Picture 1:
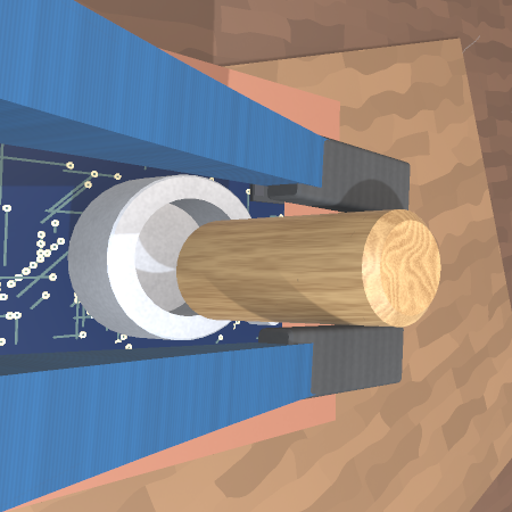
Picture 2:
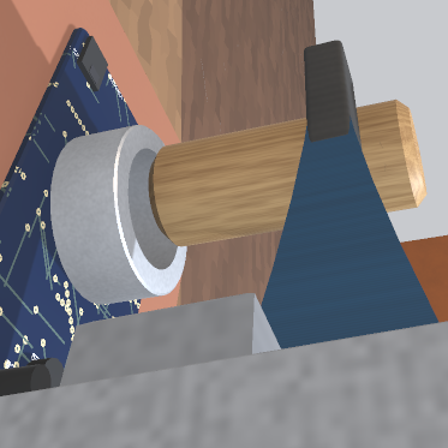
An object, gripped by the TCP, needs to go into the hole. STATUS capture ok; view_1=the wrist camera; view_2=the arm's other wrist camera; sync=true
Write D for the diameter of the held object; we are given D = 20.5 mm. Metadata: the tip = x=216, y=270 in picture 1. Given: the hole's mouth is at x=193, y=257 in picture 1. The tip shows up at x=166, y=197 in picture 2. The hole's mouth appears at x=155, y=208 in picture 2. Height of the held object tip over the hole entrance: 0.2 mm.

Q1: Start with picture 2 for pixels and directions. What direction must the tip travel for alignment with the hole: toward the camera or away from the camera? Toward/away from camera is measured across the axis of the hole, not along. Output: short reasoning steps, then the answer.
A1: Picture 2: tip at x=166, y=197, hole at x=155, y=208
Picture 1: tip at x=216, y=270, hole at x=193, y=257
Let g be the gap along the axis, d the offset away from picture 2's camera, and s the offset downward in picture 2
s ≈ -1.7 mm
In picture 2 it looks 2.4 mm out along the axis: 0.92 g + 0.39 d = 2.4
In picture 1 it looks 2.8 mm across the axis (down is positive): 0.71 d + 0.7 s = 2.8
Solving: g = 0.2 mm, d = 5.6 mm
Answer: Toward
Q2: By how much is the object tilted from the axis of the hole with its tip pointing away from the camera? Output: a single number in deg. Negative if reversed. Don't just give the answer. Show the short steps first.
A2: If it were straight, the object would be seen about 68° from end-on
It's seen about 68° from end-on
Its back end leans 68 - 68 = 0°
Answer: 0
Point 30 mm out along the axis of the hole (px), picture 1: x=301, y=255
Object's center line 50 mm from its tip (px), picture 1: x=408, y=267
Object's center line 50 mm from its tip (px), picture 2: x=413, y=151
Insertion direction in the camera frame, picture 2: [-0.96, 0.19, 0.21]
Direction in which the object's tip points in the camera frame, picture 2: [-0.96, 0.20, 0.22]
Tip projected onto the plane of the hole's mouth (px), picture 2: x=165, y=197
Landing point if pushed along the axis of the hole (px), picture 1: x=215, y=270
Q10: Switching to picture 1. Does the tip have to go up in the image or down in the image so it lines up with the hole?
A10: Up
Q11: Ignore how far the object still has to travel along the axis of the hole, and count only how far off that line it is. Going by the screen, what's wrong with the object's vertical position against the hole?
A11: It's low
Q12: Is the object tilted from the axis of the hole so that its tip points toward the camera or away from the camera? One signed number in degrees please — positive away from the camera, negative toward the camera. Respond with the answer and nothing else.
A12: 0
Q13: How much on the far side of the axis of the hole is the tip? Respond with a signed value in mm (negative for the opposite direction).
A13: +5.2
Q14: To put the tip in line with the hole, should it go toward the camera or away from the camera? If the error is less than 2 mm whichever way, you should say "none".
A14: Toward
